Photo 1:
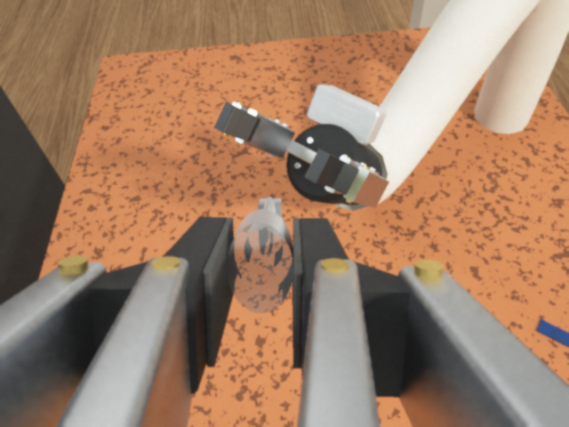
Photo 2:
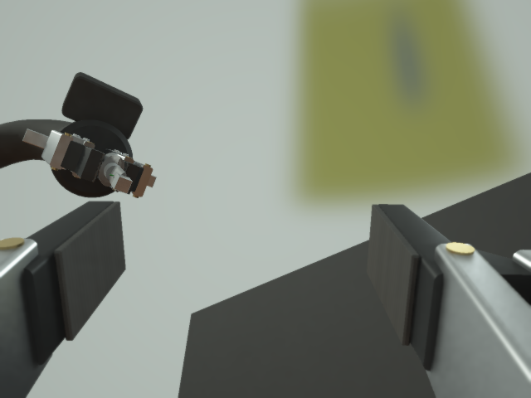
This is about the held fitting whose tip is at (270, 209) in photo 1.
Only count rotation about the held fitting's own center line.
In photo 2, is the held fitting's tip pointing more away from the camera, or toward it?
toward
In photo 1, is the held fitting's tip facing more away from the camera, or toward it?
away
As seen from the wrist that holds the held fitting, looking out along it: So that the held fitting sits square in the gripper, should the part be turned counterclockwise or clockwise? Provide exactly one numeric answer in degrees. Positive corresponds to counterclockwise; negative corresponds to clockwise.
-1
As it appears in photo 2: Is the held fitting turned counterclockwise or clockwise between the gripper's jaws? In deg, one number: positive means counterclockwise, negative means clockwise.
-1
